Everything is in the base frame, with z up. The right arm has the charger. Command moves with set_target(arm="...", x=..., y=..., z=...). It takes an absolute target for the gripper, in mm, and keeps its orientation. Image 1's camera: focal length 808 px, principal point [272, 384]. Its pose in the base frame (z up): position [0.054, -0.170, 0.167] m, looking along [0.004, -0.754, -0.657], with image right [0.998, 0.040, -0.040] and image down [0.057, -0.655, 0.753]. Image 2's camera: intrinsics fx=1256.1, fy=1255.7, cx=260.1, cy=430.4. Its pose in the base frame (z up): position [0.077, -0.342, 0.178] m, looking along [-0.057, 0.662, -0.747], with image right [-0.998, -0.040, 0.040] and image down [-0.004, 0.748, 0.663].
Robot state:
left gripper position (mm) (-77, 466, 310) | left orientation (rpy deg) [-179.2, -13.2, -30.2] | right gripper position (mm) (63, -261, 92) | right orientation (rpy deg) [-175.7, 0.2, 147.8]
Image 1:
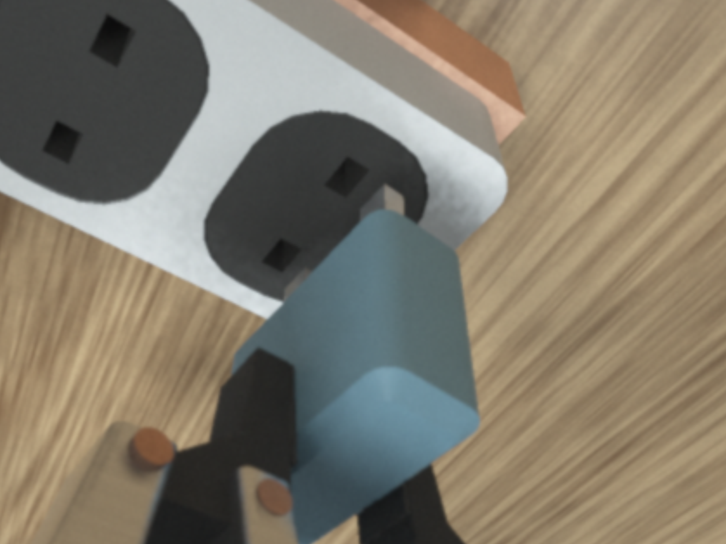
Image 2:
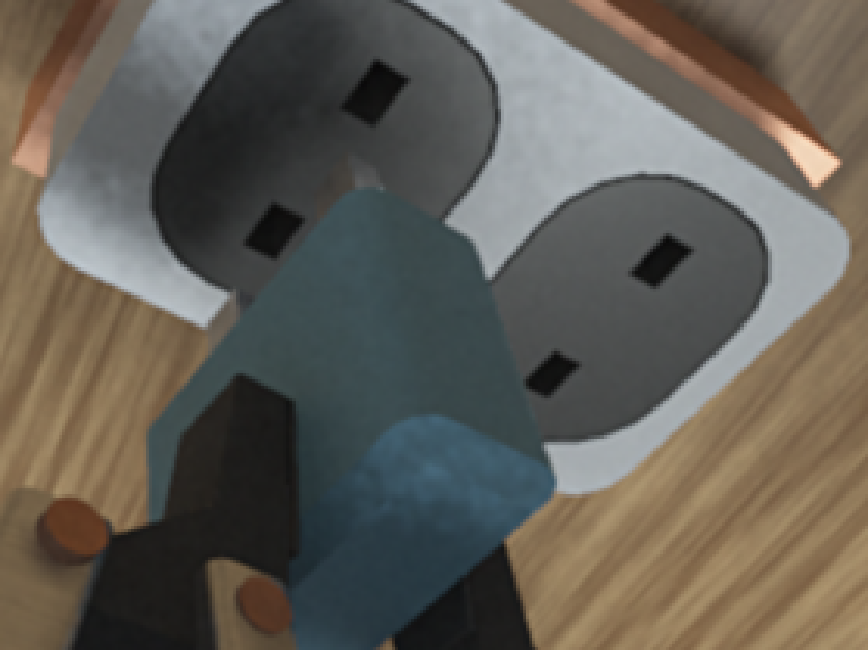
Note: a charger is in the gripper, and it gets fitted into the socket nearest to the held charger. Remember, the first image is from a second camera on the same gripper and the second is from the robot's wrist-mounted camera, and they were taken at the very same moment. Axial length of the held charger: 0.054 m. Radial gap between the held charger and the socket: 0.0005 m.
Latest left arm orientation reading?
[-179.2, -13.2, -30.2]
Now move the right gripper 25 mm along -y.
set_target(arm="right", x=63, y=-286, z=92)
